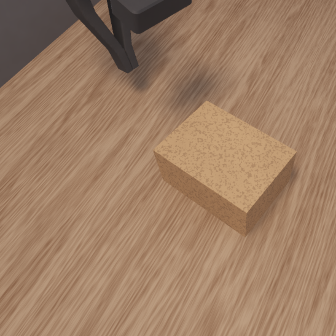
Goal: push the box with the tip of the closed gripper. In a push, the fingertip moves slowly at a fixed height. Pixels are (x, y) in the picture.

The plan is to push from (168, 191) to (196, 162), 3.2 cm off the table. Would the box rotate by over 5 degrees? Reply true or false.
true
